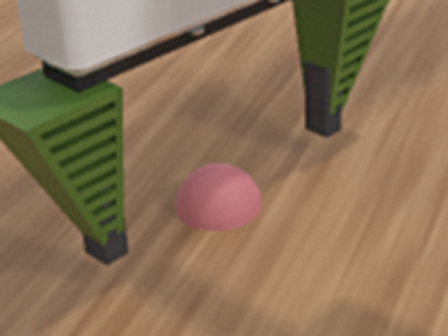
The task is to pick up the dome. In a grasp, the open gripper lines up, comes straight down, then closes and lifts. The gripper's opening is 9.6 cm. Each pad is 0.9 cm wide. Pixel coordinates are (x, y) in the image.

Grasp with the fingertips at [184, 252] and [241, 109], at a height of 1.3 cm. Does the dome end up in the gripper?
No.
